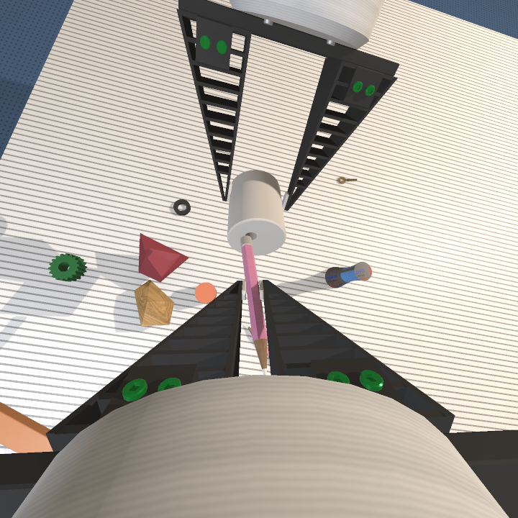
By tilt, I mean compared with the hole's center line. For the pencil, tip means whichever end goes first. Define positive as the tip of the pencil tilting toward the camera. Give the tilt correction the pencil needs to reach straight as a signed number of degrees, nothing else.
4
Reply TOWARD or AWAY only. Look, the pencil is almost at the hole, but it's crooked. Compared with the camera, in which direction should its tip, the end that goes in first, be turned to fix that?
TOWARD
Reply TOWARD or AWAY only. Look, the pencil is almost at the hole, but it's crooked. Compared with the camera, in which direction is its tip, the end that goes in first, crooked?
AWAY
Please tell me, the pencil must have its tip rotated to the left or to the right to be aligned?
To the right.
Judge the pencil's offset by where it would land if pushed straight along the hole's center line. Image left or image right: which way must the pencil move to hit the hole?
Image right
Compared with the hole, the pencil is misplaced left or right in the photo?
Left
